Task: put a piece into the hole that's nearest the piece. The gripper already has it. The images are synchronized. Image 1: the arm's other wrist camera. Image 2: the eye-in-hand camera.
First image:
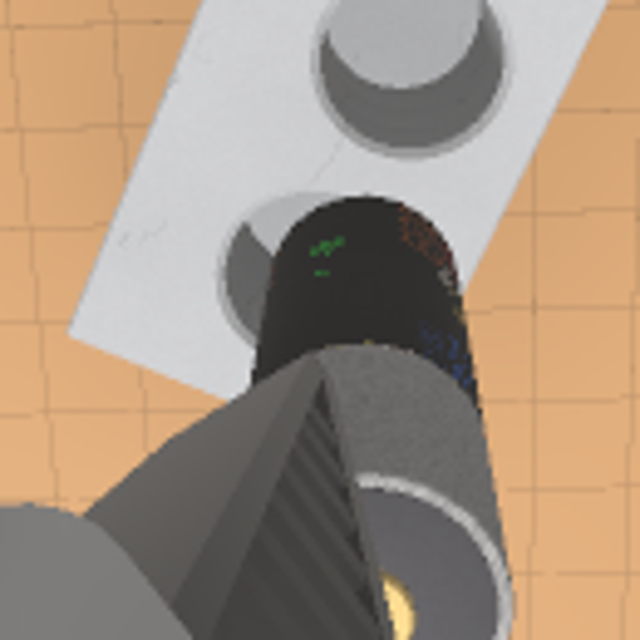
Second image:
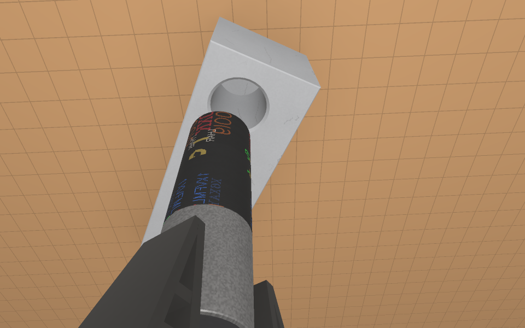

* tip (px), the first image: (363,285)
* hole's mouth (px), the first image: (312,279)
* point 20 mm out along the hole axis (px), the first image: (308,337)
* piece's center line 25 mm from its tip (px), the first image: (363,369)
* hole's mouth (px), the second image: (238,107)
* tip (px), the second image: (220,138)
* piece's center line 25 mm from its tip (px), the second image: (214,182)
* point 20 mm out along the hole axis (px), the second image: (236,133)
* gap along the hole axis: 0.0152 m
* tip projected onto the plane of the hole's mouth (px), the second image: (223,118)
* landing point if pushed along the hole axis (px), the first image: (362,244)

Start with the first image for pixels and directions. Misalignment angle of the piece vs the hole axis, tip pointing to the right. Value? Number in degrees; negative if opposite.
+1

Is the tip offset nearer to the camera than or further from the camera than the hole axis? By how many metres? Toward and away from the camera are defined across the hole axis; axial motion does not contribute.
nearer, 0.0045 m

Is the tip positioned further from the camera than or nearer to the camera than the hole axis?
nearer

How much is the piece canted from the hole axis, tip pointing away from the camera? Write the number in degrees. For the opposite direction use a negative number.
0

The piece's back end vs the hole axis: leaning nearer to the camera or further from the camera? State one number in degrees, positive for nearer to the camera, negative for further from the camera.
0

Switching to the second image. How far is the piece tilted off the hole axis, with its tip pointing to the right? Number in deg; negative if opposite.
-1
